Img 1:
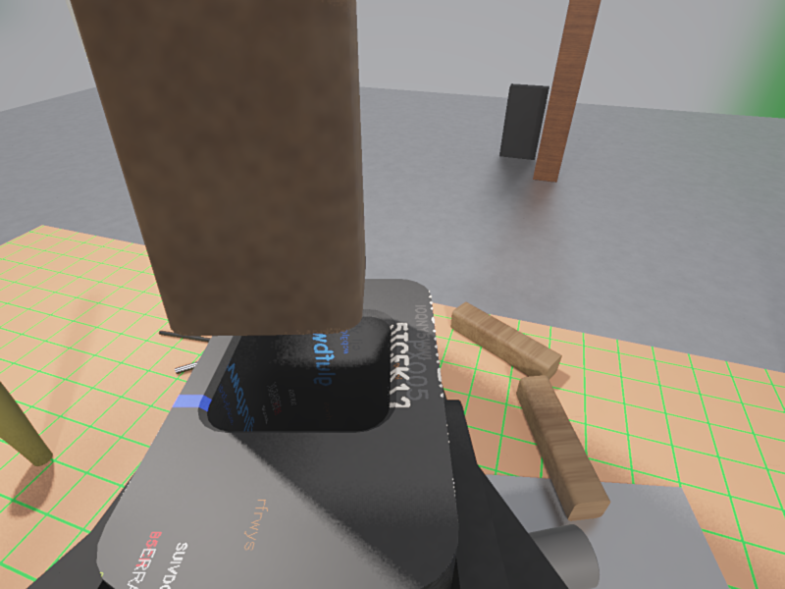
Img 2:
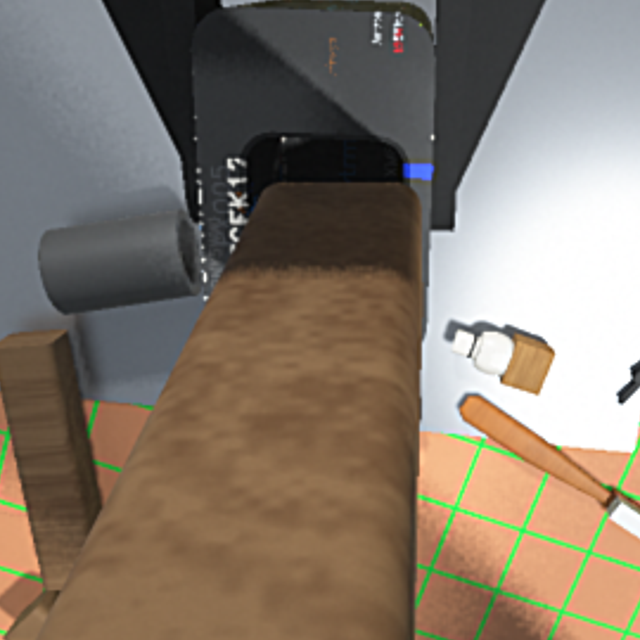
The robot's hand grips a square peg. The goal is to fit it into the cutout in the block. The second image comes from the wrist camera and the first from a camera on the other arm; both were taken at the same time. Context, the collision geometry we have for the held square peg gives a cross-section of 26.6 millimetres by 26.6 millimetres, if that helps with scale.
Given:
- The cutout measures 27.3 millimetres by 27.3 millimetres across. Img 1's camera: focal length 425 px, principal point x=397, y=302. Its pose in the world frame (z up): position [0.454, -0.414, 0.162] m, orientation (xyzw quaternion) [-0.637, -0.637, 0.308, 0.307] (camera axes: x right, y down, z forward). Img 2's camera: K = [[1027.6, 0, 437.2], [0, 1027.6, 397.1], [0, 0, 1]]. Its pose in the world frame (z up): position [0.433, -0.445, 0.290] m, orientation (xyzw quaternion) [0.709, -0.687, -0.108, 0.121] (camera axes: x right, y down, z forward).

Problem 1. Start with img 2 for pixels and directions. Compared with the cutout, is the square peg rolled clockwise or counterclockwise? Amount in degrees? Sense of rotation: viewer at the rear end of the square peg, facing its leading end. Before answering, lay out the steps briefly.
Across its leading end, its midline runs from x=261, y=261 to x=422, y=261
Matched to the cutout, that would run from x=261, y=258 to x=422, y=263
So it's rolled about 2° counterclockwise
=> 2 deg counterclockwise
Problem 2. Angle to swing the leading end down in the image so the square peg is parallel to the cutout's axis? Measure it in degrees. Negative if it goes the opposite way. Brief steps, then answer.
Leading end at x=342, y=261
50 mm back along its center line: x=310, y=403
If it were straight, that would be at x=310, y=368
The difference has a component of 36.3 px down in the image
At about 7.65 px/mm, that's 36.3 / 7.65 = 4.7 mm
Its rear end leans asin(4.7 / 50) = 5° that way, so its leading end points up in the image
=> 5
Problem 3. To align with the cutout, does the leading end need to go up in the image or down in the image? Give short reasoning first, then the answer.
Leading end at x=342, y=261, cutout at x=325, y=219
Gap along the axis ≈ 11.4 mm
Pushed straight in, it lands at x=347, y=244
Its miss has a component of 24.8 px down in the image
Scale that way ≈ 5.64 px/mm
Offset = 24.8 / 5.64 = 4.4 mm
=> up
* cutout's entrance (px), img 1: x=308, y=360
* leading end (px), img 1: x=280, y=288
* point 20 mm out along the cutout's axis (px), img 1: x=291, y=253
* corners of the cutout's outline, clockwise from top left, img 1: x=249, y=312, x=391, y=312, x=389, y=426, x=194, y=426
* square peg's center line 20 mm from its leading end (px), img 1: x=261, y=158
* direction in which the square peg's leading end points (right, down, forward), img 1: [0.00, 0.87, 0.49]
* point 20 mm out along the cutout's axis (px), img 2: x=313, y=247
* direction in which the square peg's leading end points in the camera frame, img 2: [0.00, -0.47, 0.88]
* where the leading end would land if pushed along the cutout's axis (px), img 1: x=290, y=343
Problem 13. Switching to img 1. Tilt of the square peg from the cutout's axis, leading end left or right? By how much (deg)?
2 deg left
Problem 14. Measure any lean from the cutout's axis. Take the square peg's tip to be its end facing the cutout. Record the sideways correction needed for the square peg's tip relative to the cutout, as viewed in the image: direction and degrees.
Right, 2°
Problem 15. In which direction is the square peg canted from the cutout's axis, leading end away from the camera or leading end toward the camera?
toward
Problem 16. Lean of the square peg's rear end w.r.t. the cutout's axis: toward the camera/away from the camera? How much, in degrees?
5 deg away
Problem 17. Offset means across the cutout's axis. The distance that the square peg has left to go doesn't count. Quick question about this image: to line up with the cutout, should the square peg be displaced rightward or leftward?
It should be displaced rightward.
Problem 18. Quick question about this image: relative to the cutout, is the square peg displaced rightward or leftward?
It's displaced leftward.
